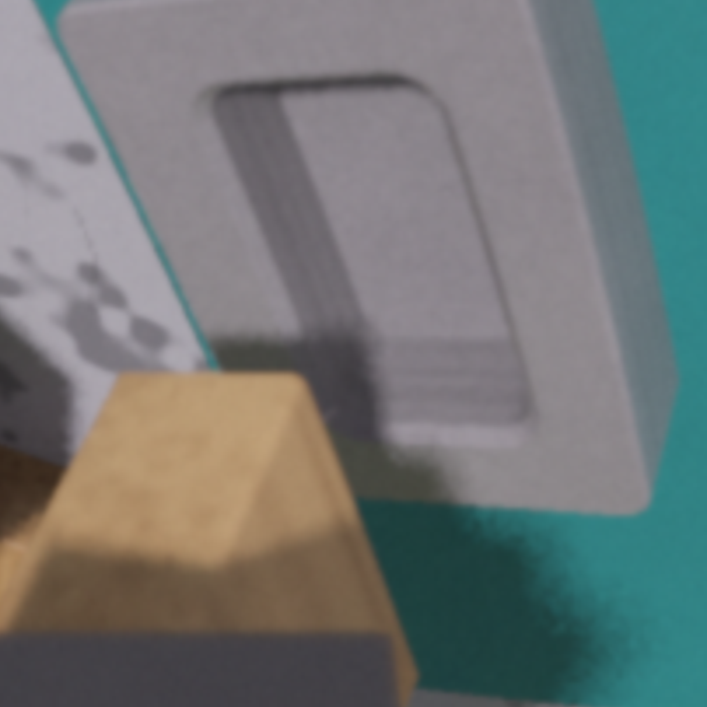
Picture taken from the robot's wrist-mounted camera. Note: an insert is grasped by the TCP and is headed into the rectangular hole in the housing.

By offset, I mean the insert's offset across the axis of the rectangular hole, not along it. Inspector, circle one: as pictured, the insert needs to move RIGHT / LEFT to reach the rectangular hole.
Left
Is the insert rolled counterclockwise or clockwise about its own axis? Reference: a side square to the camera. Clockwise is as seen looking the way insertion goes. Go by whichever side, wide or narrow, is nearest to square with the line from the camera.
counterclockwise
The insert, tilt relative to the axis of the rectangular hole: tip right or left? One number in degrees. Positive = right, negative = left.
0.1
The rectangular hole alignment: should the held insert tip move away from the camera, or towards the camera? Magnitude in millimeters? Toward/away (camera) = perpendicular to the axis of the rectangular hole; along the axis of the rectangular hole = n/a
1 mm towards
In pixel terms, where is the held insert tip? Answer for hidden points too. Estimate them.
(280, 528)
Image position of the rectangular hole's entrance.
(375, 274)
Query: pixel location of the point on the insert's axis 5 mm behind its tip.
(251, 597)
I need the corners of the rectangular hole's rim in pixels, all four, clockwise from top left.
(194, 98), (423, 82), (532, 439), (333, 430)
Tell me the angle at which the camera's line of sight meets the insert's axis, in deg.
54.3
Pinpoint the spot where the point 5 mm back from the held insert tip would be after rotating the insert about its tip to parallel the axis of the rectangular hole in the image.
(251, 597)
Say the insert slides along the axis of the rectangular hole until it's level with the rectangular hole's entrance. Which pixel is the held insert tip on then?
(379, 289)
